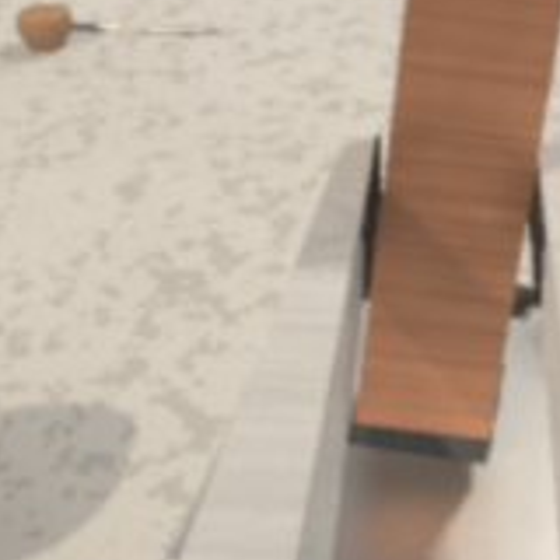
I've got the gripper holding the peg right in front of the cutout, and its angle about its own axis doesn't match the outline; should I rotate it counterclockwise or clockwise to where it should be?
Rotate it 8° clockwise.

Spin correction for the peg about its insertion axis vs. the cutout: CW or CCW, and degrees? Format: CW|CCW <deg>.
CW 8

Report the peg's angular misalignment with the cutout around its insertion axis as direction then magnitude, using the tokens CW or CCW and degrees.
CCW 8

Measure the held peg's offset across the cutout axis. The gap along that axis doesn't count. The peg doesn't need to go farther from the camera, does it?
Yes, it does.

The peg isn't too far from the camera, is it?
No, it isn't.

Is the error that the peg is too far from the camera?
No

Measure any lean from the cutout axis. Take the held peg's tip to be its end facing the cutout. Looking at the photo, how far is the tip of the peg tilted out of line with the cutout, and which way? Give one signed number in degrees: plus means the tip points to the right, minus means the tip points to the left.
-6°

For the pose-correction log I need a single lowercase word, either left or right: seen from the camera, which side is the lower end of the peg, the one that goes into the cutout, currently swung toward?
left
